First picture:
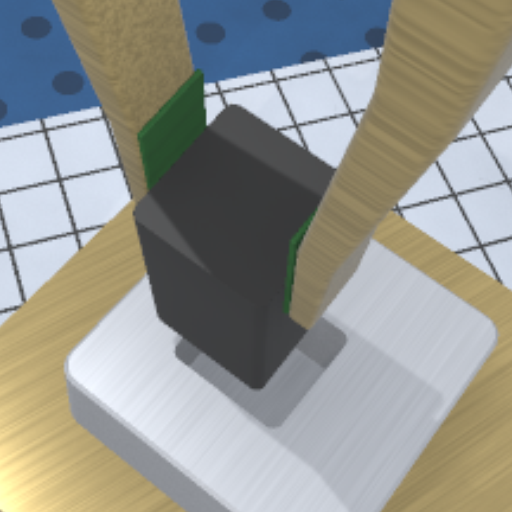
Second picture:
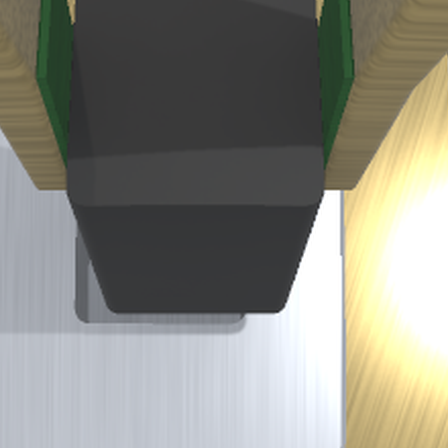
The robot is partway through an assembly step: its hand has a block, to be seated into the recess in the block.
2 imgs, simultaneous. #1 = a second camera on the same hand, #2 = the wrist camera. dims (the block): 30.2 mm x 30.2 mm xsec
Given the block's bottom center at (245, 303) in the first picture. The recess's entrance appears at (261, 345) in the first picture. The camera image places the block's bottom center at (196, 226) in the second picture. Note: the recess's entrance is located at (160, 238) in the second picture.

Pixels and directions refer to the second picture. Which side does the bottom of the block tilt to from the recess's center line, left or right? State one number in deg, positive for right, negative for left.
0
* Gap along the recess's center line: 13.4 mm
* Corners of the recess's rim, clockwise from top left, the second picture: (77, 155), (245, 155), (246, 324), (74, 323)
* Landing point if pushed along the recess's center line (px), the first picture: (240, 328)
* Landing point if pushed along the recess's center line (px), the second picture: (196, 238)
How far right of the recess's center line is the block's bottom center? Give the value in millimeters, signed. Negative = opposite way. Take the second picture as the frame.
6.5
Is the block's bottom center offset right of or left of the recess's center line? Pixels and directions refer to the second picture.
Right
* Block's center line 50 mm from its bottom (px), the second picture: (195, 101)
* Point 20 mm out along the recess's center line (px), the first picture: (271, 307)
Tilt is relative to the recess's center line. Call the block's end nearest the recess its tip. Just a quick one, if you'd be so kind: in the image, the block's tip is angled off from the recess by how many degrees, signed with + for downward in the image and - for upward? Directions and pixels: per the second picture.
+9°
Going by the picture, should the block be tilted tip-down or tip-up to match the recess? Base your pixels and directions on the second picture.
tip-up
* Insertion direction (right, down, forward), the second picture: [0.00, 0.07, 1.00]
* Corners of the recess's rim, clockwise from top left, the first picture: (249, 264), (351, 337), (275, 433), (169, 352)
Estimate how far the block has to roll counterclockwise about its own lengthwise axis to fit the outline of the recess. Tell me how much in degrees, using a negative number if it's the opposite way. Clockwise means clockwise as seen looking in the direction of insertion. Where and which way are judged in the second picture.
0
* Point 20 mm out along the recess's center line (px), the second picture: (156, 219)
